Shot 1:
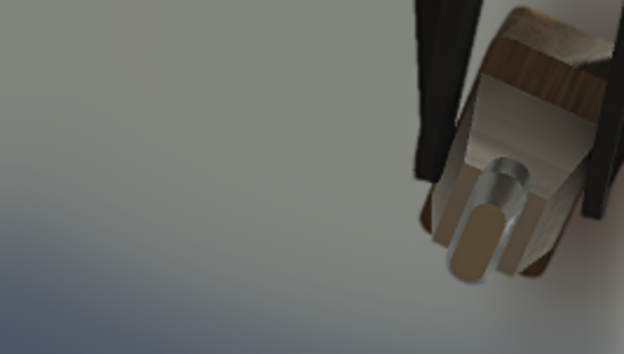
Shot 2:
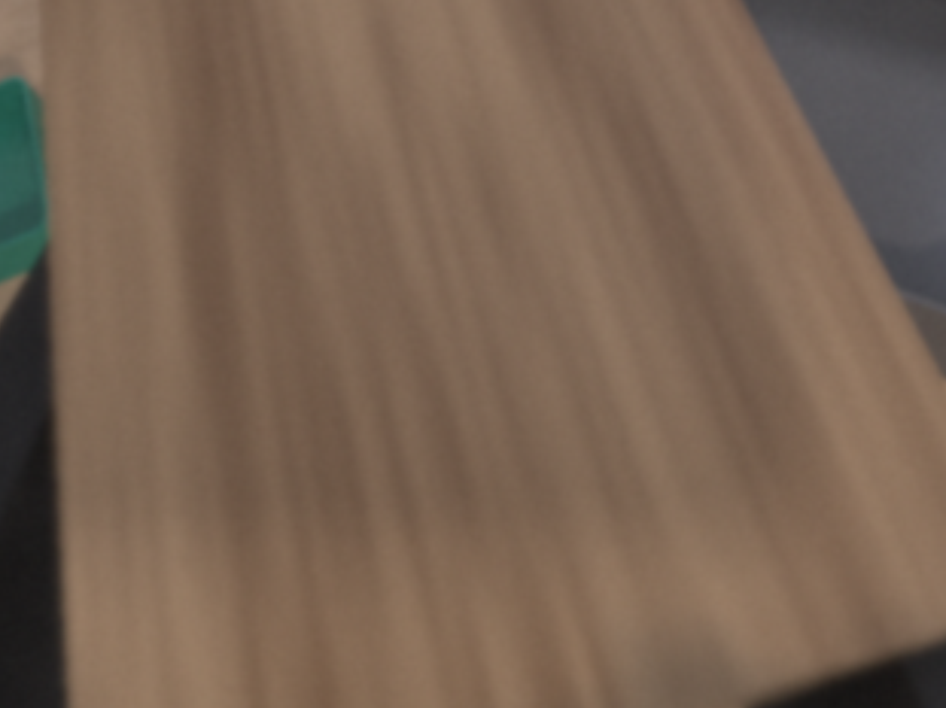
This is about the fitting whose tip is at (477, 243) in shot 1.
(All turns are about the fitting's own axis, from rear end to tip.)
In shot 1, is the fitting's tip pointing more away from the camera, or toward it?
toward
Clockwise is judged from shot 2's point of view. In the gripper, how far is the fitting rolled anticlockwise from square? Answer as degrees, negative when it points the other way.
+14
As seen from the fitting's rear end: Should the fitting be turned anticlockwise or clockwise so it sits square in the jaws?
clockwise
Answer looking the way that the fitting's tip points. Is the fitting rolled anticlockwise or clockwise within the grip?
anticlockwise
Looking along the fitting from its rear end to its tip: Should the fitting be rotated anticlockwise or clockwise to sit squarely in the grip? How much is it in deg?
clockwise, 14°
